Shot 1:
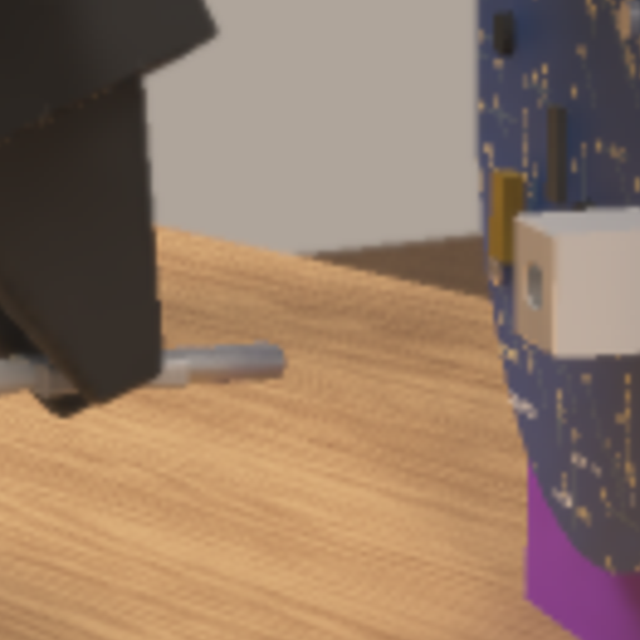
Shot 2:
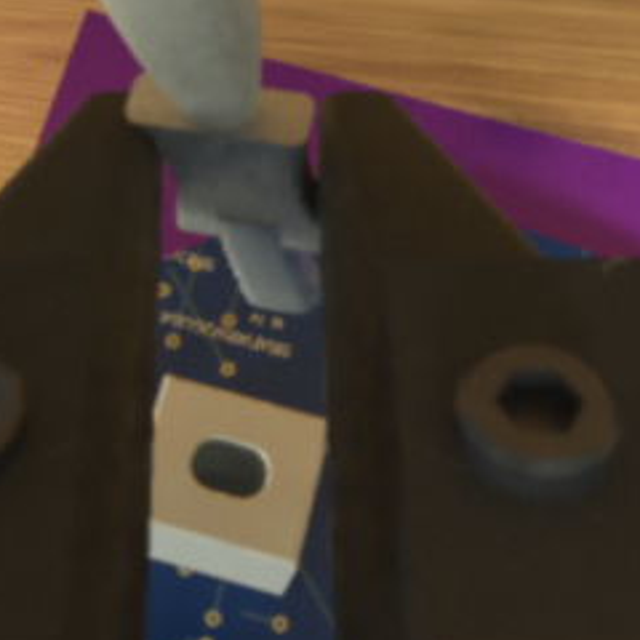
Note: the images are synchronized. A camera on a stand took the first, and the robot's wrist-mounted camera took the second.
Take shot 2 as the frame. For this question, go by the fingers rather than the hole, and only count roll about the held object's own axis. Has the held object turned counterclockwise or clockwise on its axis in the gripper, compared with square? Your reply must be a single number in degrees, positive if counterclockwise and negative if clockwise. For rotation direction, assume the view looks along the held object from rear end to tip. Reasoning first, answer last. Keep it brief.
Across its tip, its midline runs from [243, 281] to [322, 294]
Square in the fingers, that would run from [242, 290] to [322, 285]
So it's rolled about 14° clockwise
=> -14

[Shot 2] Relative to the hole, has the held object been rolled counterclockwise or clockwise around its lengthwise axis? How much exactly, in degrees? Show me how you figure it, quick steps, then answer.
Across its tip, its midline runs from [243, 281] to [322, 294]
Matched to the hole, that would run from [244, 280] to [321, 295]
So it's rolled about 1° counterclockwise
=> counterclockwise, 1 deg

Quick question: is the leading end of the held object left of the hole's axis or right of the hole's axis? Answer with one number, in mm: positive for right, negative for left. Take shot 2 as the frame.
0.3

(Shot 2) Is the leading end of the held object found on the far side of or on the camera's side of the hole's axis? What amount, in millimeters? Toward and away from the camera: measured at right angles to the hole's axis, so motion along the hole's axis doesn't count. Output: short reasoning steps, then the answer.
Shot 2: tip at [282, 288], hole at [229, 467]
Shot 1: tip at [273, 361], hole at [533, 285]
Let g be the gap along the axis, d the offset away from shot 2's camera, and s the offset to the right in shot 2
s ≈ 0.3 mm
In shot 2 it looks 12.3 mm out along the axis: 0.24 g + 0.97 d = 12.3
In shot 1 it looks 25.7 mm out along the axis: 0.96 g + 0.05 d + 0.27 s = 25.7
Solving: g = 26.4 mm, d = 6.2 mm
=> far side, 6.2 mm
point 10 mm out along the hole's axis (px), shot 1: [435, 291]
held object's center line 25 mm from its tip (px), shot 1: [43, 375]
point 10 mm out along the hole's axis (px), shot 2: [238, 435]
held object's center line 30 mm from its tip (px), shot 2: [208, 76]
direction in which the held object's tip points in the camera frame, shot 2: [0.15, 0.49, 0.86]
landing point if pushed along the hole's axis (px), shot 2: [252, 397]
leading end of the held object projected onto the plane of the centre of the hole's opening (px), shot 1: [532, 345]
